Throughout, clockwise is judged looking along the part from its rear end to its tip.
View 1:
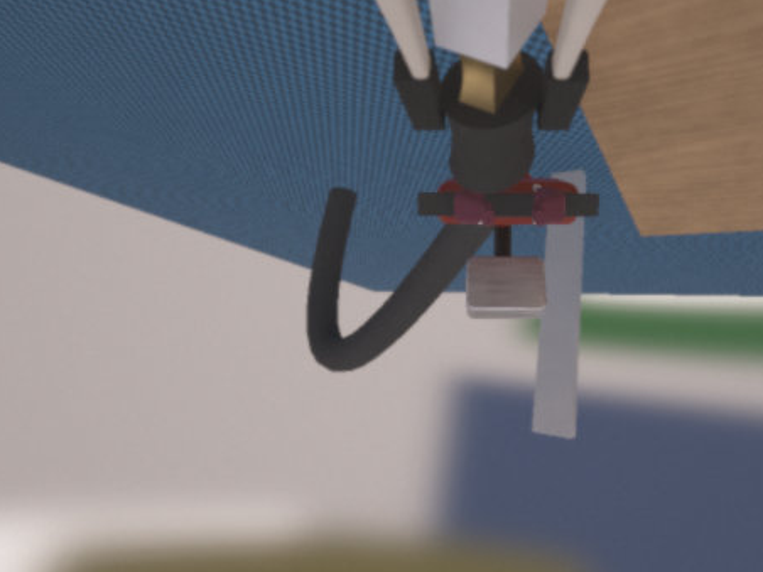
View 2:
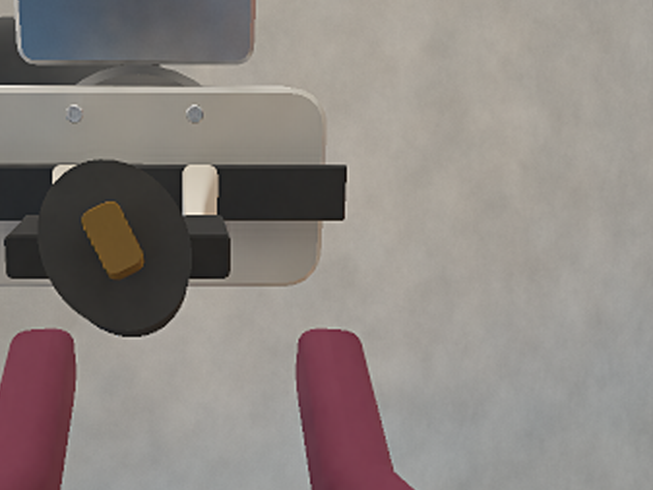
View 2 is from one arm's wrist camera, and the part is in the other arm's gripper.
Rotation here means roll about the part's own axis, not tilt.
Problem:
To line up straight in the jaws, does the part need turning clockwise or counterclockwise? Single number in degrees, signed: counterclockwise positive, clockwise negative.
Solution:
26
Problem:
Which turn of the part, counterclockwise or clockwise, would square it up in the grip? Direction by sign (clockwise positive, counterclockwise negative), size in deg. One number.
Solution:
-26
